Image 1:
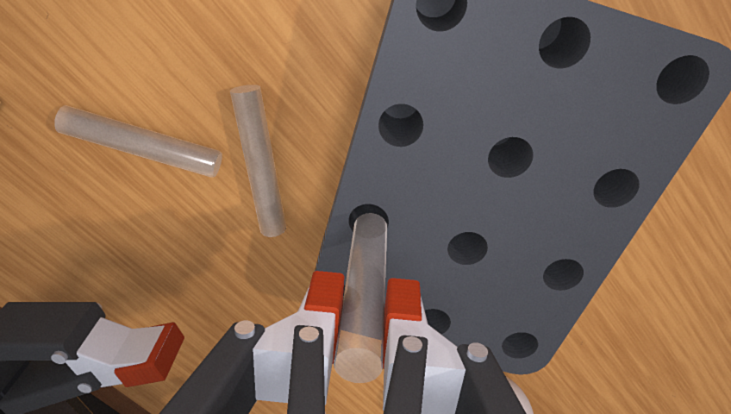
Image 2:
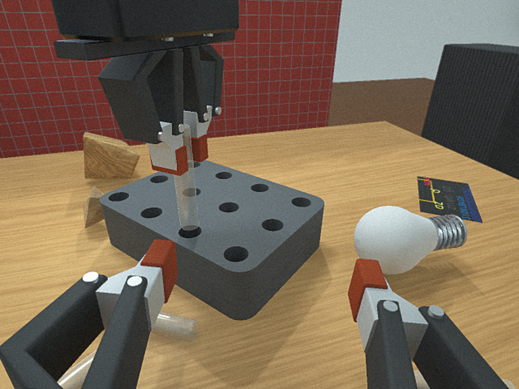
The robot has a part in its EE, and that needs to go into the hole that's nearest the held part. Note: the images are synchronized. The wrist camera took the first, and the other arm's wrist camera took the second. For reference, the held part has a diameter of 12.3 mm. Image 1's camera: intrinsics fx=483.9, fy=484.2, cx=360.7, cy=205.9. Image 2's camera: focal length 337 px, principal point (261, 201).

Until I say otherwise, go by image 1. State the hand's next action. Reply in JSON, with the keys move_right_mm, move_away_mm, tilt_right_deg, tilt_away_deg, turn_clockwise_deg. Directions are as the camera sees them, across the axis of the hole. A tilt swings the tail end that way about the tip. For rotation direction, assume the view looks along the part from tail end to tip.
{"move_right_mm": -1.0, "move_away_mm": 0.4, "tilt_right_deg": 0, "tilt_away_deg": 0, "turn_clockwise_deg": 0}
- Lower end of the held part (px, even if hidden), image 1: (370, 226)
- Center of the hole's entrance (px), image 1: (368, 221)
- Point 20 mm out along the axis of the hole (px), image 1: (365, 251)
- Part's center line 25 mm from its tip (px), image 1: (367, 265)
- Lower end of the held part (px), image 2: (189, 226)
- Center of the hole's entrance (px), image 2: (190, 231)
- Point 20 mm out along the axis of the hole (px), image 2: (187, 205)
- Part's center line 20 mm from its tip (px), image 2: (187, 199)
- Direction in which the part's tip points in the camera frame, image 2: [-0.01, 0.87, 0.49]
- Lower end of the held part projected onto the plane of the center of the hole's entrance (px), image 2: (190, 230)
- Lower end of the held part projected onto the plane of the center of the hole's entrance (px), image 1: (371, 221)
